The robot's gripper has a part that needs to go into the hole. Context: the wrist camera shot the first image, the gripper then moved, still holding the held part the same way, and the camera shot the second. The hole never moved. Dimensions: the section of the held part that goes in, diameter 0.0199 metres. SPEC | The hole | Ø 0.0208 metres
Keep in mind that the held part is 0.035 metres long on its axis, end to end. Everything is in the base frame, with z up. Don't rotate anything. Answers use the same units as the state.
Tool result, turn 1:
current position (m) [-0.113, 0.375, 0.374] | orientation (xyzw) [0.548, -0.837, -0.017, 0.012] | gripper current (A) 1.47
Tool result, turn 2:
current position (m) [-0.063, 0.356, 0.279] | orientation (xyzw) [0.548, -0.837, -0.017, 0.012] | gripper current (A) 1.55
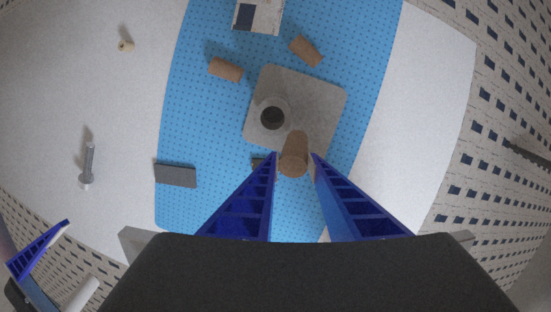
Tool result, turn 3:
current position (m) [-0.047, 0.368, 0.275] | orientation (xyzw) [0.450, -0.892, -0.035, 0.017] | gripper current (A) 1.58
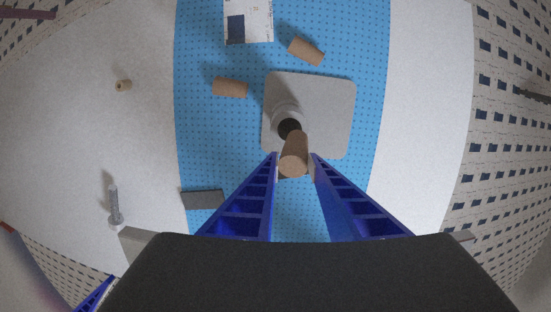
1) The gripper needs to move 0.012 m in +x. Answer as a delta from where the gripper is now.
[0.012, 0.000, 0.000]
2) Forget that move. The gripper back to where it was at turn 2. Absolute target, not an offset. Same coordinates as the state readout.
[-0.063, 0.356, 0.279]
